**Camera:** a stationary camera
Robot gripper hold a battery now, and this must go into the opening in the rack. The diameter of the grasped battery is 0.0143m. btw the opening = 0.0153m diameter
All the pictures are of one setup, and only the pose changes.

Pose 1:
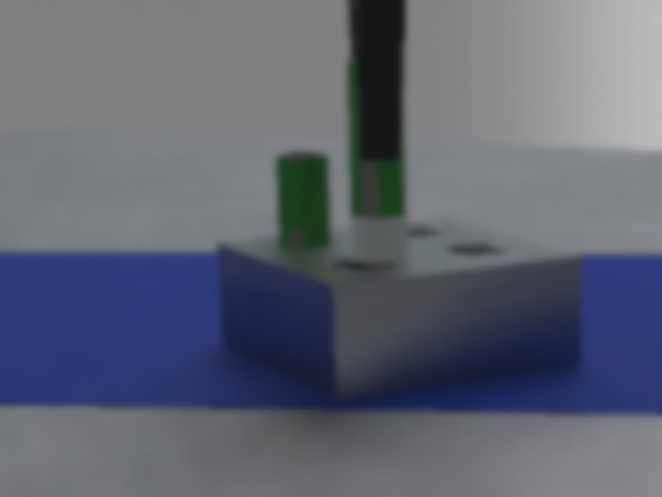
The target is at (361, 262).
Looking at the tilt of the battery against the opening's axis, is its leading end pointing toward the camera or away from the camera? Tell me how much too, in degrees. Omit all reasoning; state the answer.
0.0°

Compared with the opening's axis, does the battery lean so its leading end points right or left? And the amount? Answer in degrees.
0.0°
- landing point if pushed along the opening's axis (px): (380, 261)
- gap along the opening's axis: 0 mm

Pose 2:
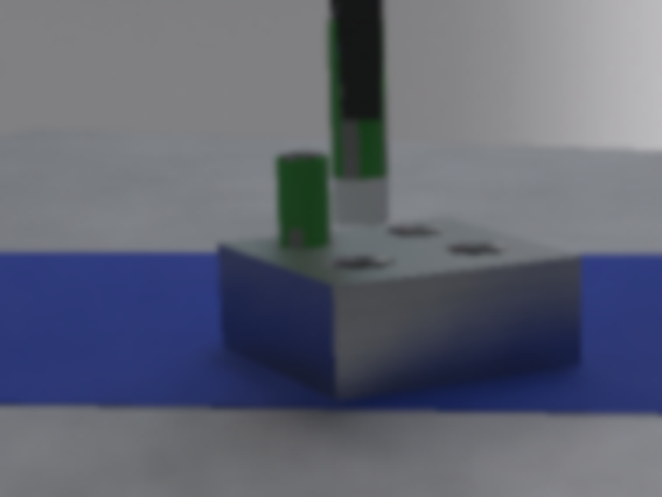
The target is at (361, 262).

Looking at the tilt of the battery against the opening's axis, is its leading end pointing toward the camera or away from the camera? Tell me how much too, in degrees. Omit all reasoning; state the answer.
0.0°

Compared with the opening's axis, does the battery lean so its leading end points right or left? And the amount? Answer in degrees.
0.0°
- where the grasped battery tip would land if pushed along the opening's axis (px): (362, 262)
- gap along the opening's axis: 10 mm

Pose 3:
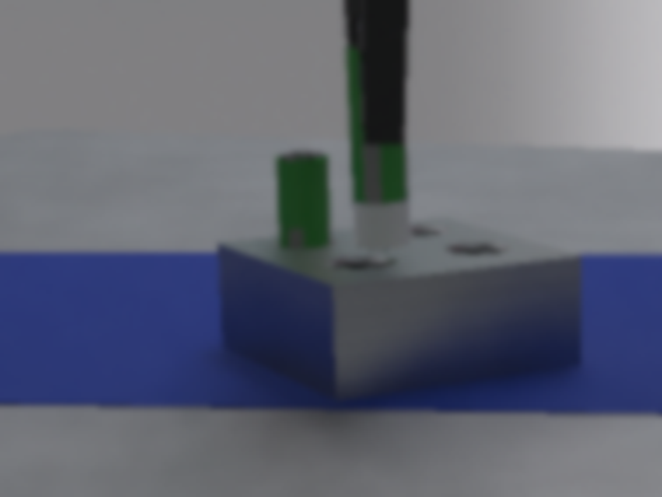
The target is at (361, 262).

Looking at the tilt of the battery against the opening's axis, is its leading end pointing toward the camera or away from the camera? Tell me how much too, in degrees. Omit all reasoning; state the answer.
2.8° away

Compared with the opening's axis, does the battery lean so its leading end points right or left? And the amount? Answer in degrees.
1.2° right
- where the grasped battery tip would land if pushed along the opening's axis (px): (383, 261)
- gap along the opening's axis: 4 mm

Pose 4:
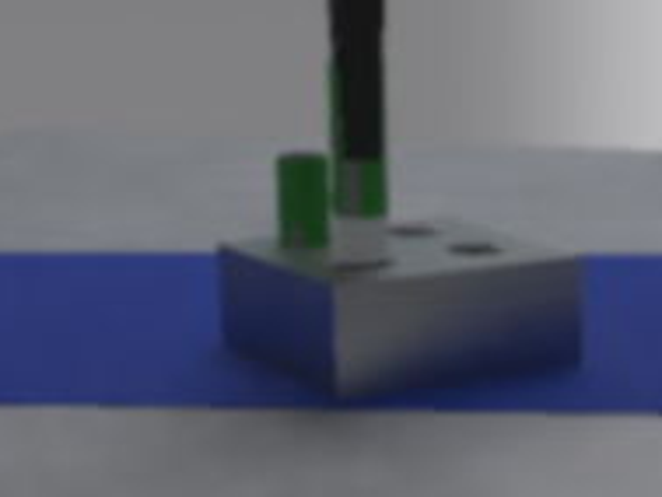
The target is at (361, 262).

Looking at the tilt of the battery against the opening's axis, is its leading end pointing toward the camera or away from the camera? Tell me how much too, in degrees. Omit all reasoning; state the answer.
0.0°

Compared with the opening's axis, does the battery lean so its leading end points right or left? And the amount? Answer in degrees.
0.0°
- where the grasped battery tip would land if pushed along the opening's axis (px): (361, 262)
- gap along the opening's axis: 1 mm

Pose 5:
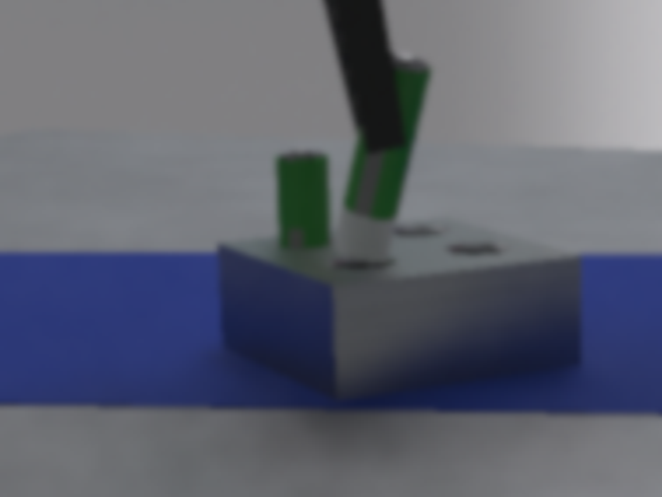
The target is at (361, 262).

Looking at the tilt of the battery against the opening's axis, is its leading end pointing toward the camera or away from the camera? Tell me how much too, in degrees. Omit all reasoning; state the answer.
10.6° away

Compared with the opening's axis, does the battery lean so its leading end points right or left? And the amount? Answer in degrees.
13.6° left
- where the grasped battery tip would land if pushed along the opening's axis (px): (360, 262)
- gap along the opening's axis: 3 mm

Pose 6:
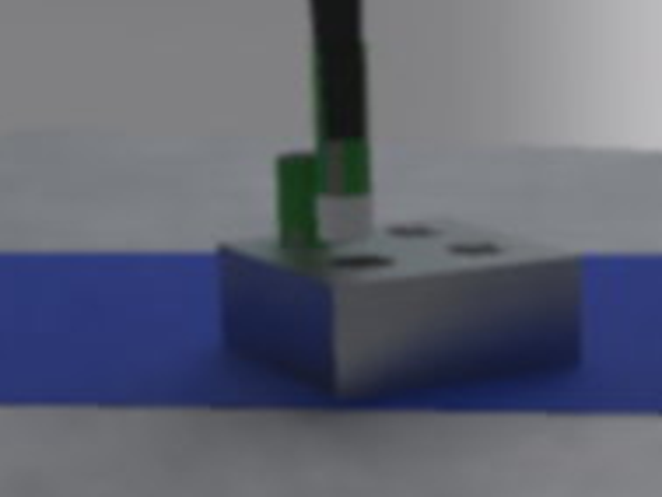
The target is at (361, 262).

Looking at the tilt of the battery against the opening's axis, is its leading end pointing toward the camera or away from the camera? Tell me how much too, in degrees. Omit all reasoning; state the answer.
0.3° toward

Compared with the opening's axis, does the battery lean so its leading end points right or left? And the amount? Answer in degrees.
0.5° right
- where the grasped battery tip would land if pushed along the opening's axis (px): (346, 254)
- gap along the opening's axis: 4 mm

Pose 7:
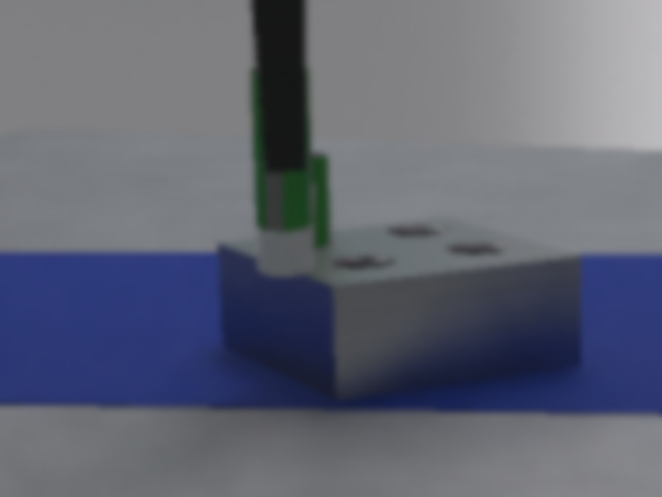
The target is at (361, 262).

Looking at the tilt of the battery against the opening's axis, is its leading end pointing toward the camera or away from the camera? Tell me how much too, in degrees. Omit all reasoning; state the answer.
9.1° away

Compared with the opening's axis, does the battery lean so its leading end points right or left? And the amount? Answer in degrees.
0.5° left
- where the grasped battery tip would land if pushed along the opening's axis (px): (286, 272)
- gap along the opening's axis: 1 mm

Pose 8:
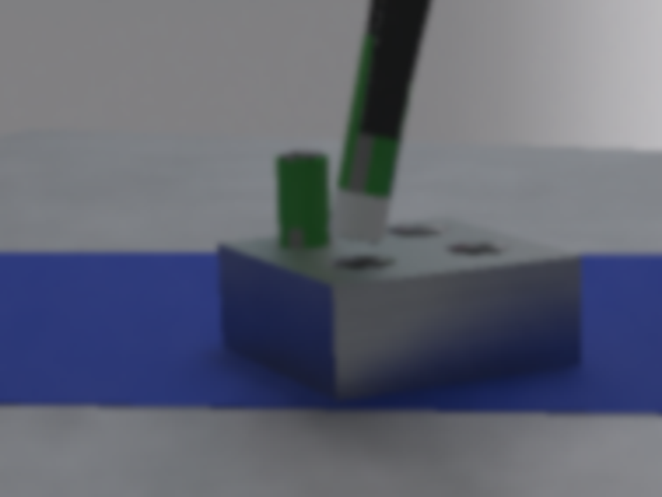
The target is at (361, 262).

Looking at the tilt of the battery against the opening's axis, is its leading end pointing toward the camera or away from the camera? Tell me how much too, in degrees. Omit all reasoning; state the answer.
1.1° toward

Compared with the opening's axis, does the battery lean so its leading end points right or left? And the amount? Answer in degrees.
12.0° left
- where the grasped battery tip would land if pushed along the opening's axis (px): (356, 261)
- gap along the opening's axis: 6 mm
